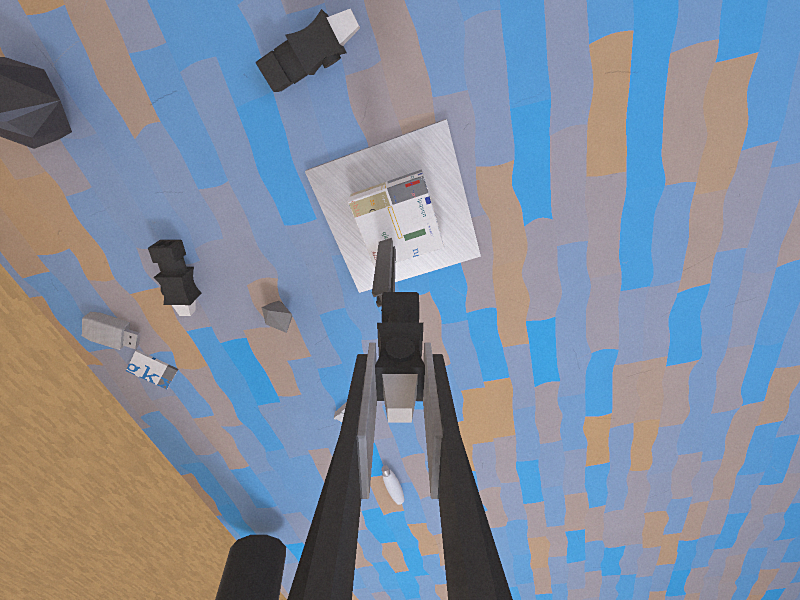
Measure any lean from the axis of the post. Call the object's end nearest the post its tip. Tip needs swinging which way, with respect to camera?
Away from the camera.

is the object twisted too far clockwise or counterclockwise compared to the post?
clockwise

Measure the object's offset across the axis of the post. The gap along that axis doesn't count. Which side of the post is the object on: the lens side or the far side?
the lens side

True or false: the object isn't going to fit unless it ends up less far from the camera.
False

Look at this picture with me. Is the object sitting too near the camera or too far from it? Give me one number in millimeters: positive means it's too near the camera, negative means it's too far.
+3.8 mm

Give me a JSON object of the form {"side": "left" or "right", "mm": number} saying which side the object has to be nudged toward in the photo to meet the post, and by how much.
{"side": "left", "mm": 7.3}

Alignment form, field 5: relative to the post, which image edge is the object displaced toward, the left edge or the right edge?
Right edge

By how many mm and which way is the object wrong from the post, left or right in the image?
7.3 mm right
